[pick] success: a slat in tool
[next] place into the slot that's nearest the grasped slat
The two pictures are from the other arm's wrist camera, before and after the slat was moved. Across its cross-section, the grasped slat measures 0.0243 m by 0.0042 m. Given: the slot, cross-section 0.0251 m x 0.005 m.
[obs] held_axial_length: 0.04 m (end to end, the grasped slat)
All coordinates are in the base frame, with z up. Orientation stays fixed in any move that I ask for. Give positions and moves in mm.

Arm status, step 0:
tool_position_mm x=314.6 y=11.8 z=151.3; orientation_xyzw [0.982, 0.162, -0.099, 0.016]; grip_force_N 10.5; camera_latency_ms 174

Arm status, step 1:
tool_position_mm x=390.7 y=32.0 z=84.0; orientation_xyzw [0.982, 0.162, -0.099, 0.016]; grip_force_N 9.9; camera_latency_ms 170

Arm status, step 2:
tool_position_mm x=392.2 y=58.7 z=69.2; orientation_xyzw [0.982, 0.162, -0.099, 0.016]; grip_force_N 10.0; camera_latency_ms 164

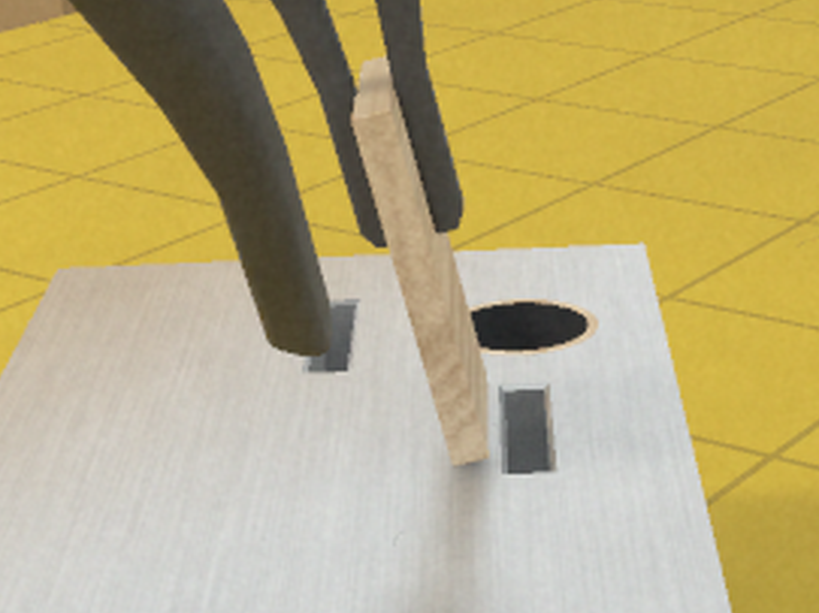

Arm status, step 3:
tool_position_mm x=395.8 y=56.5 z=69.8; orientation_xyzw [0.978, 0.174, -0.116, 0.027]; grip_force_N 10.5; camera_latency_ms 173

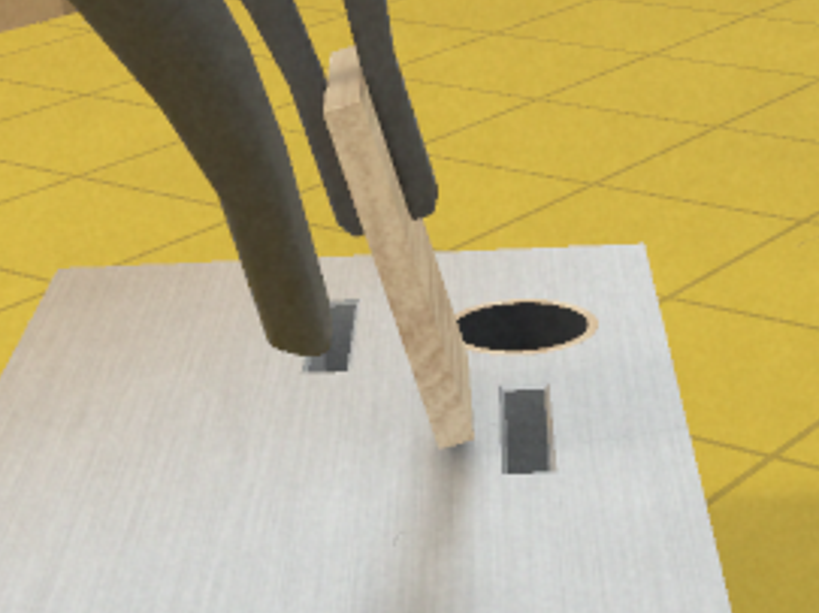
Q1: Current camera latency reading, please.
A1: 173 ms
